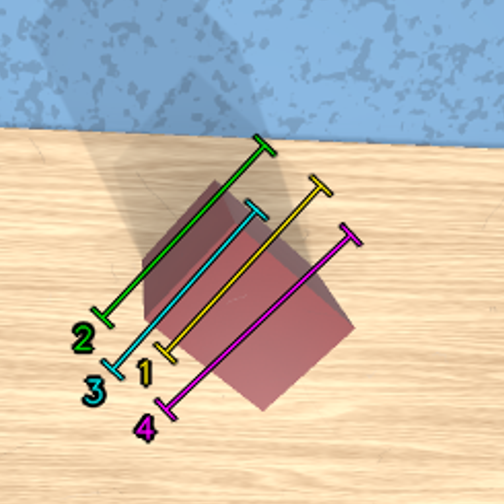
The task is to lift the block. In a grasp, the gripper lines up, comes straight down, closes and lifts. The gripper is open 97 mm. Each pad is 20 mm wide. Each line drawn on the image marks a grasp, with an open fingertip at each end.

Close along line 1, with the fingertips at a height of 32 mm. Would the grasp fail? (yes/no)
no
